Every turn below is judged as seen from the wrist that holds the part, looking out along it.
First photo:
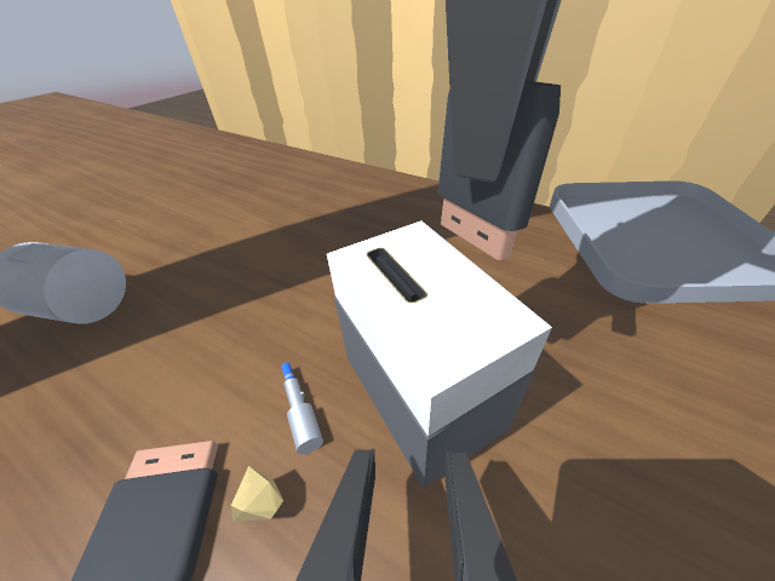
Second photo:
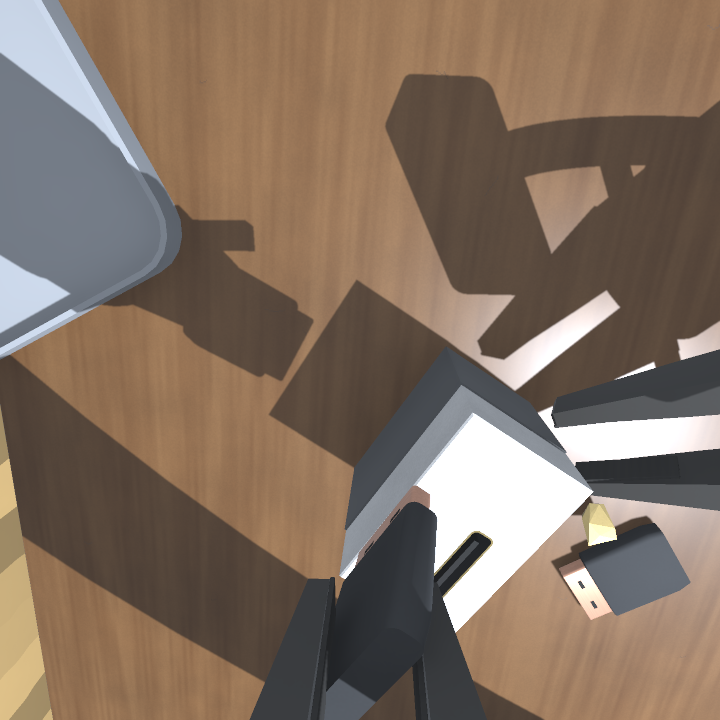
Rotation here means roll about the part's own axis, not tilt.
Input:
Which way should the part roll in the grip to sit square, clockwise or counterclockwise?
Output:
Counterclockwise
